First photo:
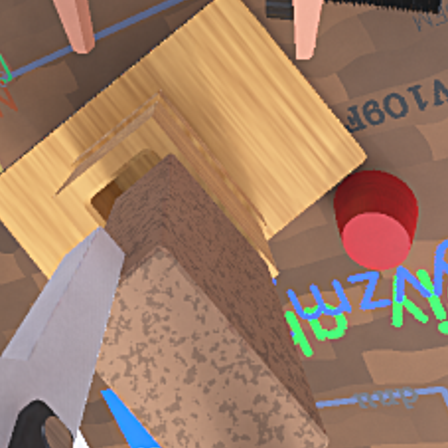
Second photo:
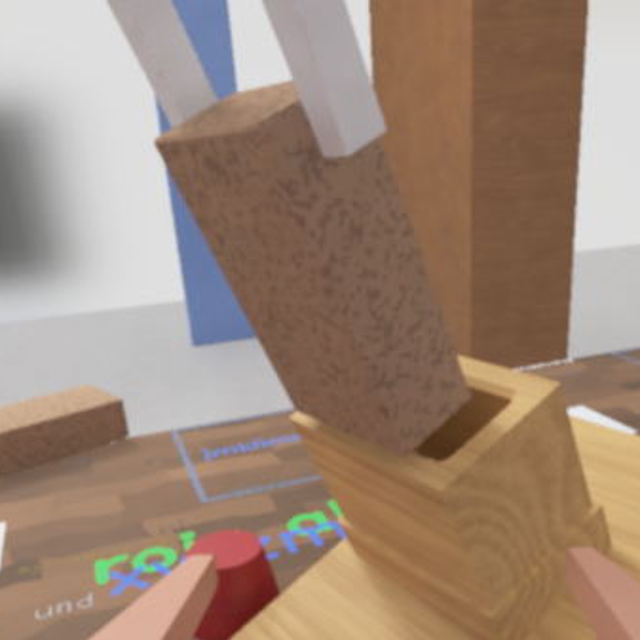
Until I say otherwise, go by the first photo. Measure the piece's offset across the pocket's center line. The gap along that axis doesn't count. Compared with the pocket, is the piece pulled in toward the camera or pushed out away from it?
Pulled in

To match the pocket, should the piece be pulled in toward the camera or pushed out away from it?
Pushed out

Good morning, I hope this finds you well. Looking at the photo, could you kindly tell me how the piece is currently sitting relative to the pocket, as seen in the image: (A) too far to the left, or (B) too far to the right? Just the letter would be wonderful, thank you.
B

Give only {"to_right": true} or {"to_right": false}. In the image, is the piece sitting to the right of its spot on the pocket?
{"to_right": true}
